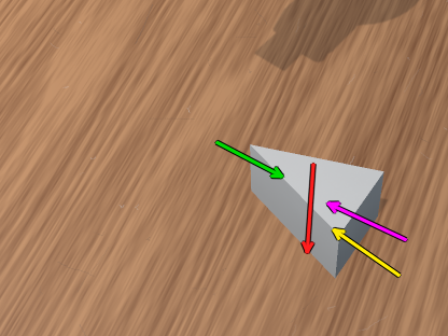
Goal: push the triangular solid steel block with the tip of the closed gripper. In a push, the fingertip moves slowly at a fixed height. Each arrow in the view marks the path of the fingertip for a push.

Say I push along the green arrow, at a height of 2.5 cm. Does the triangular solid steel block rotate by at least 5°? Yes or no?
No
